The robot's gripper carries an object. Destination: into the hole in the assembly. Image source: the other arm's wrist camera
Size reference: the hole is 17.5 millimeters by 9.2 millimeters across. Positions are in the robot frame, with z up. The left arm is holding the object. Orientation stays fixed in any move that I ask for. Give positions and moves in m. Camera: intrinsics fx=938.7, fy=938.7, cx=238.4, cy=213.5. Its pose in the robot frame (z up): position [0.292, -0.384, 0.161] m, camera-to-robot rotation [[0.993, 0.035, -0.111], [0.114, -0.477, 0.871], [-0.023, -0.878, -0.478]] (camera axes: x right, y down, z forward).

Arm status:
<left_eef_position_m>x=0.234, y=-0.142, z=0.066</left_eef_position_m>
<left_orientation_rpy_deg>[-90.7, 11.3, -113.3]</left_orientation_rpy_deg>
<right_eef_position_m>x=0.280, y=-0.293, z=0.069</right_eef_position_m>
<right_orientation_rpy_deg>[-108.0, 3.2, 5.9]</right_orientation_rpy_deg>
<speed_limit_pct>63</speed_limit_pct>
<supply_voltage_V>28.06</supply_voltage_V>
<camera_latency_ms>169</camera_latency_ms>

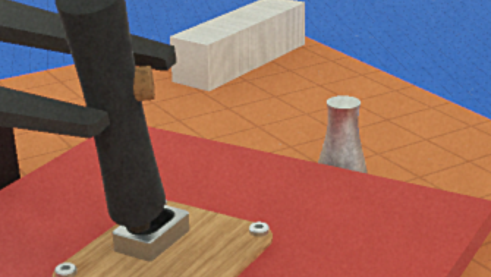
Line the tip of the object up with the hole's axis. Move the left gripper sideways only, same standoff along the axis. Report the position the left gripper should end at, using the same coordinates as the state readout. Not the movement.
x=0.236, y=-0.137, z=0.066

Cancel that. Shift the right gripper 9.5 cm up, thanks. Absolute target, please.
x=0.280, y=-0.293, z=0.164
